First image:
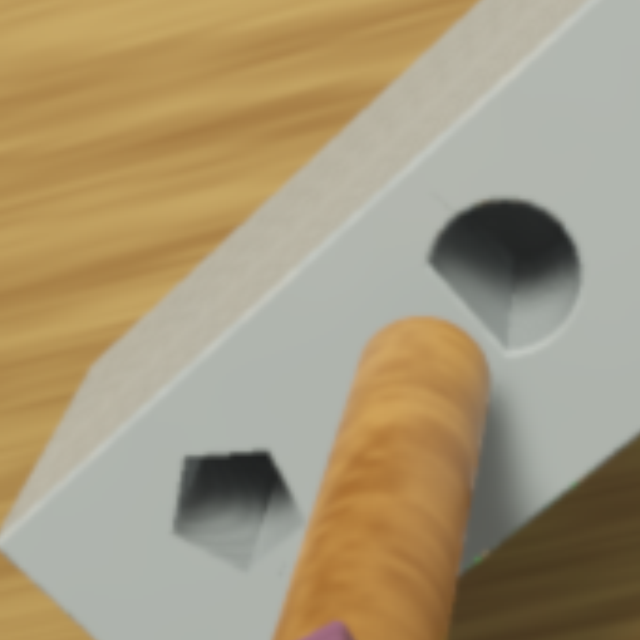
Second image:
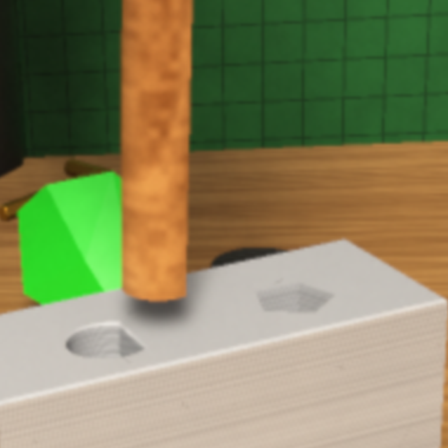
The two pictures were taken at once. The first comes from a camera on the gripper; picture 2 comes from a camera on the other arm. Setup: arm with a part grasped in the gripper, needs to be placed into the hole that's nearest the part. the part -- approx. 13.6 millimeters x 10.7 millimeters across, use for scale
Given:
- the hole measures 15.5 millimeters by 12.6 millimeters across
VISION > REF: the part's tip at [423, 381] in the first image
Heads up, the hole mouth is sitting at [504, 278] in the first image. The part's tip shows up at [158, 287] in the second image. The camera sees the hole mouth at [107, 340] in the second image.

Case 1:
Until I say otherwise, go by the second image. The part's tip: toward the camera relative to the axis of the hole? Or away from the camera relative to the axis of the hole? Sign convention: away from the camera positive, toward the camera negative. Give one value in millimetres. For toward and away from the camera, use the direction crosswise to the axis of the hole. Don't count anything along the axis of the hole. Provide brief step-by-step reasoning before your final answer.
The second image: tip at [158, 287], hole at [107, 340]
The first image: tip at [423, 381], hole at [504, 278]
Let g be the gap along the axis, d the offset away from the second image's camera, and s the offset to the right in the second image
s ≈ 9.7 mm
In the second image it looks 9.3 mm out along the axis: 0.91 g + 0.41 d - 0.01 s = 9.3
In the first image it looks 10.5 mm out along the axis: 0.32 g + 0.87 d + 0.38 s = 10.5
Solving: g = 8.1 mm, d = 4.8 mm
Answer: 4.8

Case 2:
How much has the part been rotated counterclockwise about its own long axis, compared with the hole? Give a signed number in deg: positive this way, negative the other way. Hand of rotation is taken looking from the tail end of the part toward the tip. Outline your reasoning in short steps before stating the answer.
Across its tip, its midline runs from [129, 289] to [186, 284]
Matched to the hole, that would run from [131, 291] to [184, 282]
So it's rolled about 12° clockwise
Answer: -12

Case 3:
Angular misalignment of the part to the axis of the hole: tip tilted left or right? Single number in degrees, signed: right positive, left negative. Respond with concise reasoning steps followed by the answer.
Tip at [158, 287]
50 mm back along its center line: [161, 14]
If it were straight, that would be at [149, 17]
The difference has a component of 12.5 px right
At about 5.9 px/mm, that's 12.5 / 5.9 = 2.1 mm
Its tail end leans asin(2.1 / 50) = 2° that way, so its tip points left
Answer: -2

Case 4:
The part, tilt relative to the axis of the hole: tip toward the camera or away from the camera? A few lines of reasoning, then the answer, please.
If it were straight, the part would be seen about 67° from end-on
It's seen about 69° from end-on
Its tail end leans 69 - 67 = 2° away from the camera, so its tip points toward the camera
Answer: Toward

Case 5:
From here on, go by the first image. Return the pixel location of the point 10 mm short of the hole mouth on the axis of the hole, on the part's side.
[500, 312]

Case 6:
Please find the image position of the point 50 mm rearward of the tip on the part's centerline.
[361, 634]

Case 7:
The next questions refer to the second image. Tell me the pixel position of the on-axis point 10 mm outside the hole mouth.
[105, 290]

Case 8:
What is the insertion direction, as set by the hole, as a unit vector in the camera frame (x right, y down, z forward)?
[0.10, 0.88, 0.46]

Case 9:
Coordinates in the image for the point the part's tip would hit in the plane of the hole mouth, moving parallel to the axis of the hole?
[159, 326]

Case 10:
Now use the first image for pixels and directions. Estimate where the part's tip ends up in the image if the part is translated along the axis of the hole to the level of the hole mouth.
[428, 352]

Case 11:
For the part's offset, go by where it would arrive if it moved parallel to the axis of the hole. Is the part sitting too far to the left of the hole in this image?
Yes

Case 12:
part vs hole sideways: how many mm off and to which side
6.4 mm, left

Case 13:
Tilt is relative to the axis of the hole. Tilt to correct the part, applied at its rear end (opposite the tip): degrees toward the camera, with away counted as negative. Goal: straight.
3°

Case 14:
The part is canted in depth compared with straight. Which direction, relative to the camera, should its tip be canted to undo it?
Away from the camera
